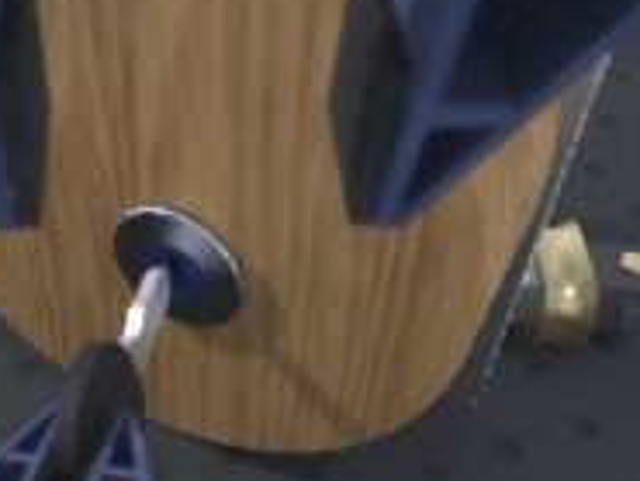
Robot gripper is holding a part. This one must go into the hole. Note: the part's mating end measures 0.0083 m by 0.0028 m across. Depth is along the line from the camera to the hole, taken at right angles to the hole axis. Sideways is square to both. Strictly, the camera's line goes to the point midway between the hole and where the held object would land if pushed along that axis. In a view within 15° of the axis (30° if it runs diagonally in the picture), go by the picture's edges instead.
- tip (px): (161, 272)
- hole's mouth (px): (174, 271)
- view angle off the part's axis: 47.5°
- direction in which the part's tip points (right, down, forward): [0.26, -0.71, 0.65]
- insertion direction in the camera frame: [0.50, -0.64, 0.59]
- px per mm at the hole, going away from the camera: 3.0
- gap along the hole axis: 3.3 mm
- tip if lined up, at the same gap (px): (166, 282)
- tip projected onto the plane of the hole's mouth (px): (170, 262)
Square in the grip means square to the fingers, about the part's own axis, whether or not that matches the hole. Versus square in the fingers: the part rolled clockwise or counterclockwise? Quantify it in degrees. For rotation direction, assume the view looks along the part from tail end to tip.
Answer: Can't tell exactly from this view: probably between 18.0° clockwise and 15.0° counterclockwise. A closer look or another angle would help.
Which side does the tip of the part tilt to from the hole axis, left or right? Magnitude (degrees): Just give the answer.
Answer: left, 13.8°
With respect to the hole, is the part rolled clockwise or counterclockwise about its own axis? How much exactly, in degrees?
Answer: Unclear from this view: probably between 12.0° clockwise and 21.0° counterclockwise. A closer look or another angle would help.
